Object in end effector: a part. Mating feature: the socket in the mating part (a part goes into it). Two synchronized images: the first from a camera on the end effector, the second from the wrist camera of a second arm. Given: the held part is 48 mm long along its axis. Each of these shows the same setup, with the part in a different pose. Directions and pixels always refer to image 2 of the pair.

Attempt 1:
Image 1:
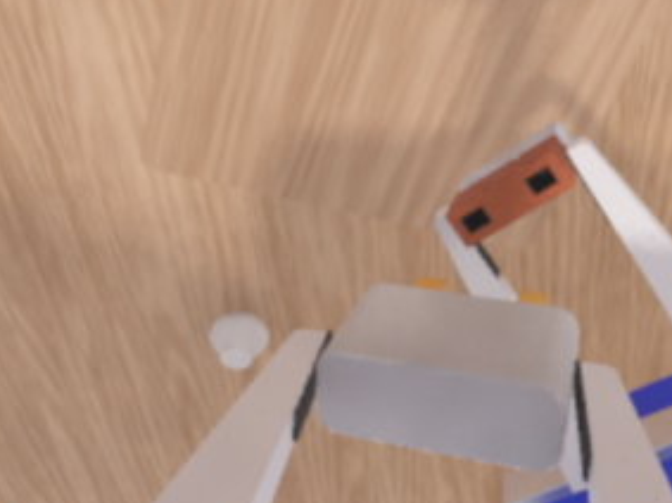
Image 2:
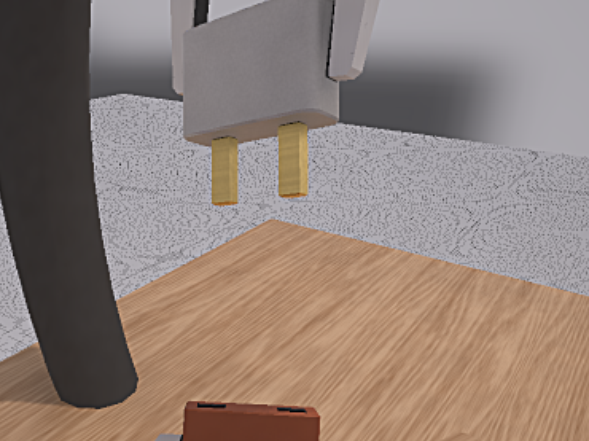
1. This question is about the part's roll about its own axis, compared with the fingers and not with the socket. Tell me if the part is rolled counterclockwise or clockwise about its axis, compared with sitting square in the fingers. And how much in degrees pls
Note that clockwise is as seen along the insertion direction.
Counterclockwise, 2°

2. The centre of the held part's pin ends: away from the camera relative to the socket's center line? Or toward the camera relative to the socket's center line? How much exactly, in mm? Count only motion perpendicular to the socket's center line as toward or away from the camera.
Toward, 2.8 mm

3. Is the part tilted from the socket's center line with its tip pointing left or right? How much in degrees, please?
Right, 3°

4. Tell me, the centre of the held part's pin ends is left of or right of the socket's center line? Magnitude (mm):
Left, 0.9 mm

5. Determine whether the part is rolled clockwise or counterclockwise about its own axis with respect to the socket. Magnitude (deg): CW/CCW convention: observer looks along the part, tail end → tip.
Clockwise, 37°
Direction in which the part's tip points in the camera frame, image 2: [0.01, 1.00, 0.02]
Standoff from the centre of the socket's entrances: 56.3 mm

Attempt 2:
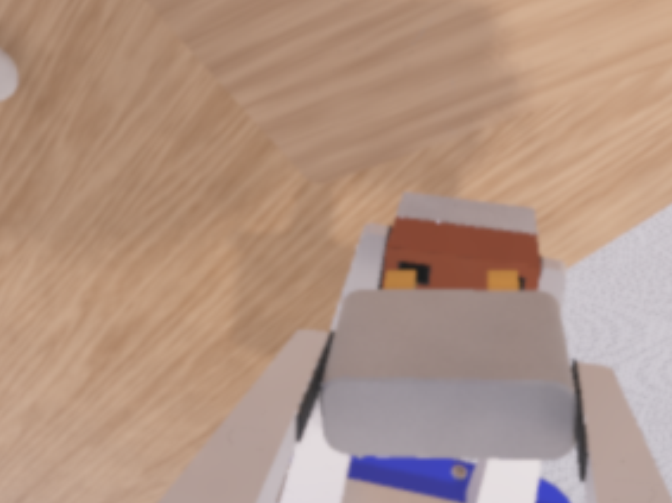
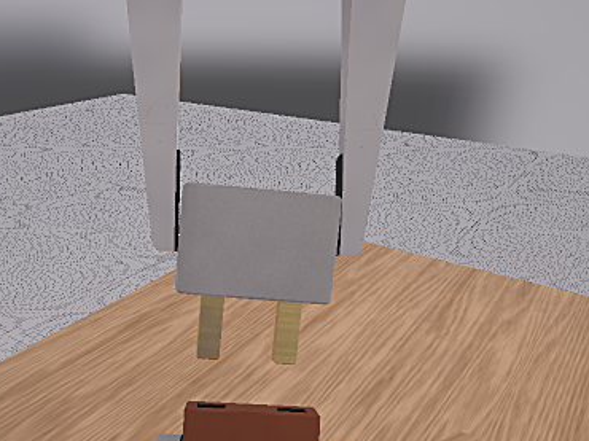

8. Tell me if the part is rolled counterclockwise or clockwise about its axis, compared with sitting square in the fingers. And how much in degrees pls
Counterclockwise, 5°

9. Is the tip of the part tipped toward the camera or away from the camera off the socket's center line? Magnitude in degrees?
Away, 5°

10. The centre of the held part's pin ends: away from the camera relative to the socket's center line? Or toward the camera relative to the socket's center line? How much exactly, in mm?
Away, 6.1 mm

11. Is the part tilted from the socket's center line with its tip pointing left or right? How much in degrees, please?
Left, 3°

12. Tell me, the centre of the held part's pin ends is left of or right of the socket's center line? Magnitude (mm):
Left, 2.2 mm

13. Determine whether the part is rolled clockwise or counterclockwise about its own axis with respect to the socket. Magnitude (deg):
Counterclockwise, 7°
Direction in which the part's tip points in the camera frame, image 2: [-0.08, 0.99, 0.11]
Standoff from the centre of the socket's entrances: 12.2 mm

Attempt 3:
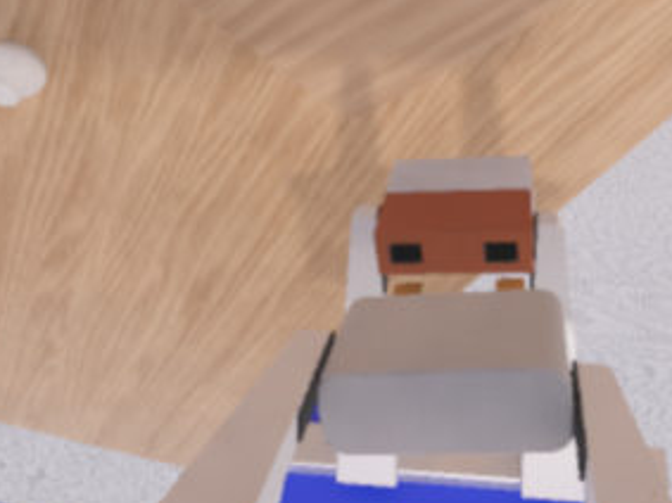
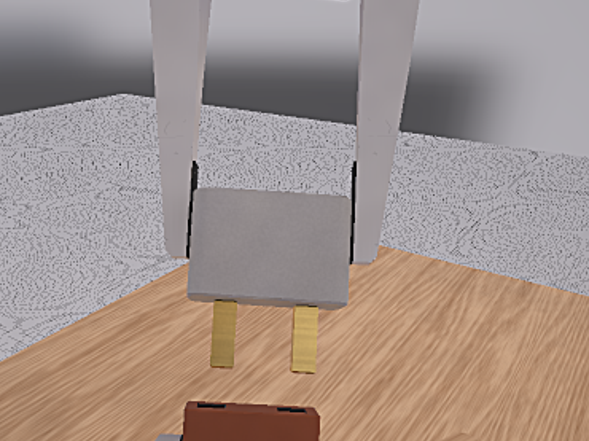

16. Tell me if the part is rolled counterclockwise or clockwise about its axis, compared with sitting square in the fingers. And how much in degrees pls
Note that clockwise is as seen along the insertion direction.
Counterclockwise, 10°

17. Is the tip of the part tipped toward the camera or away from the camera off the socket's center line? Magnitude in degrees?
Toward, 8°

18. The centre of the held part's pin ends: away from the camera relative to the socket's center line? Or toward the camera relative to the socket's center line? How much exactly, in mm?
Toward, 2.1 mm

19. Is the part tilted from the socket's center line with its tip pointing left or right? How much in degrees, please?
0°

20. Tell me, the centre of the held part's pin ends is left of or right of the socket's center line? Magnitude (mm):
Right, 2.4 mm

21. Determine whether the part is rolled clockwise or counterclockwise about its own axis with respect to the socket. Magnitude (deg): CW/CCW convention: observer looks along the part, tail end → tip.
Counterclockwise, 2°
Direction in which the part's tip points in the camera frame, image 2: [-0.06, 0.99, -0.11]
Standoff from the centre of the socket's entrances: 10.6 mm
